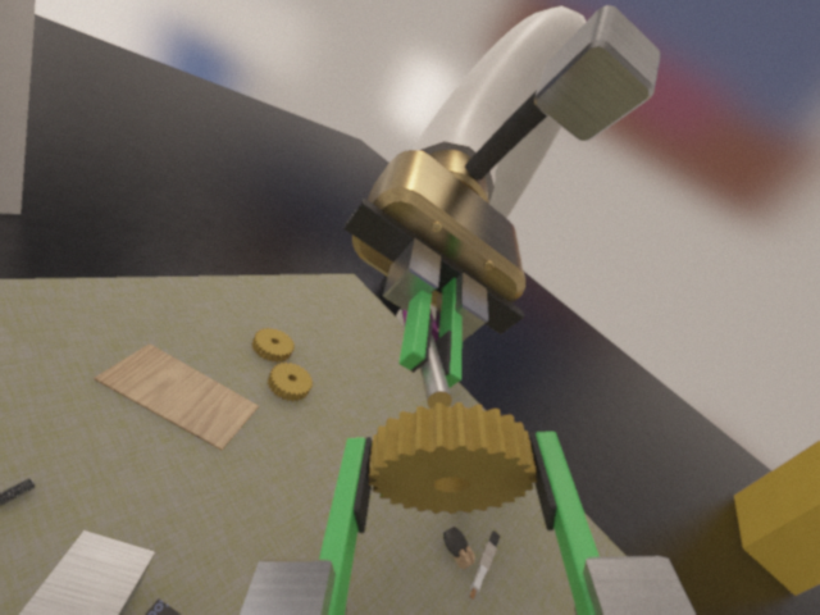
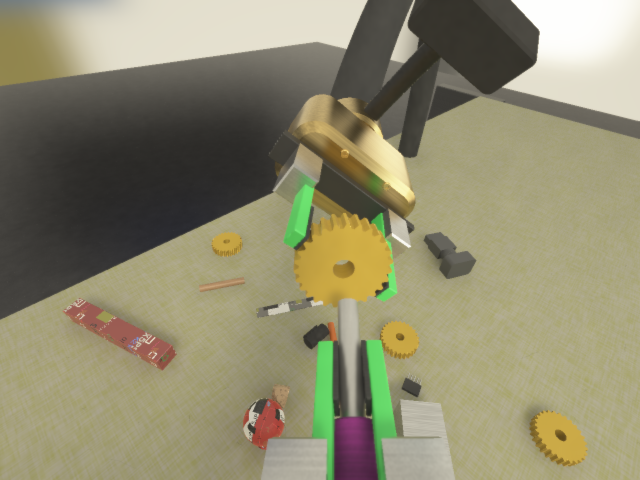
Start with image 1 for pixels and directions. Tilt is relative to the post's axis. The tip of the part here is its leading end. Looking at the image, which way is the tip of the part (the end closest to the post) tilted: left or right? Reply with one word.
right
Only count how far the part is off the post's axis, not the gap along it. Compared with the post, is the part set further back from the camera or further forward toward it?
Further back
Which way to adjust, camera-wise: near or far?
Near.
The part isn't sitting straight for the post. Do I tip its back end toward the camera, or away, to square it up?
Toward
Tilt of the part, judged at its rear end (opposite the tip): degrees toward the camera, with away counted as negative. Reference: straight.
-18.0°
